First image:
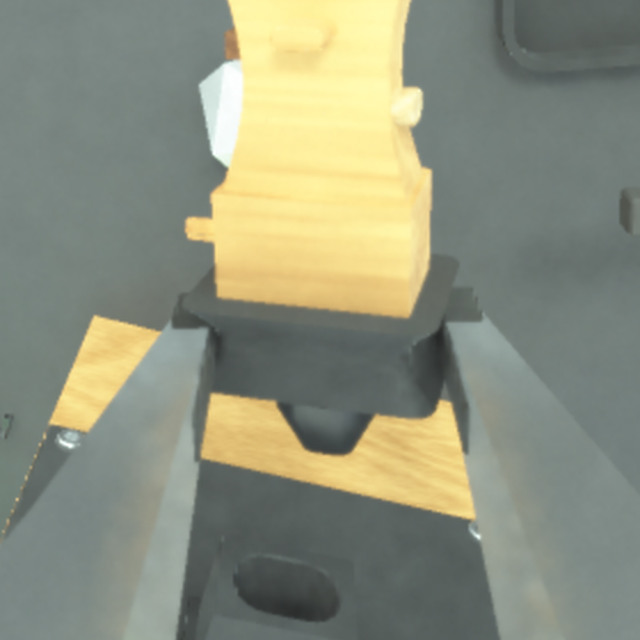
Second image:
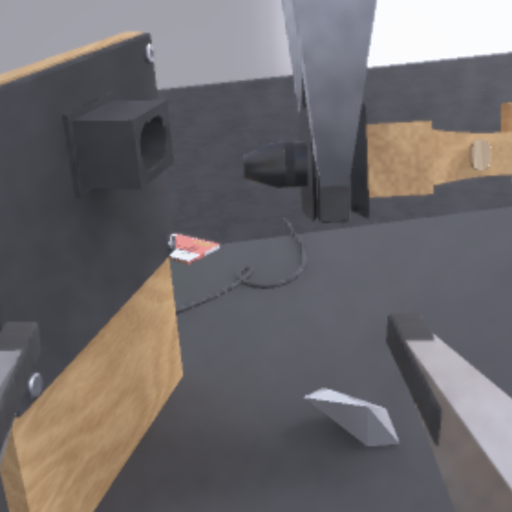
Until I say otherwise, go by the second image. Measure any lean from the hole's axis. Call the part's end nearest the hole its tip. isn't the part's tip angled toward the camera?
yes
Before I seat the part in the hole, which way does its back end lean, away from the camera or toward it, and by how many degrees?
Away from the camera, by 17 degrees.
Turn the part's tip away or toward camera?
away
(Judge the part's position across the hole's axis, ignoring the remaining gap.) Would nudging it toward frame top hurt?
No
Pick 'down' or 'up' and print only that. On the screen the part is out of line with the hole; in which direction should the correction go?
up
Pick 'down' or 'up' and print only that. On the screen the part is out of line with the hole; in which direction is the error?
down
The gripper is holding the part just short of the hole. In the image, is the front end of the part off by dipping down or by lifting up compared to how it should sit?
down
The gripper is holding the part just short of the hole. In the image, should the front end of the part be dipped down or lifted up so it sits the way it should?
up
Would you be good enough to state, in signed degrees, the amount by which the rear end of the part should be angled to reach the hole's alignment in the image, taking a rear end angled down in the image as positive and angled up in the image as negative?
+3°
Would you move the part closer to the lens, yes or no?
Yes
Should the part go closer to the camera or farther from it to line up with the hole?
Closer
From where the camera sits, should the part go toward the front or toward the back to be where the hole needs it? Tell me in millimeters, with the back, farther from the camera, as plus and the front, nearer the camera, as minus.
-2 mm
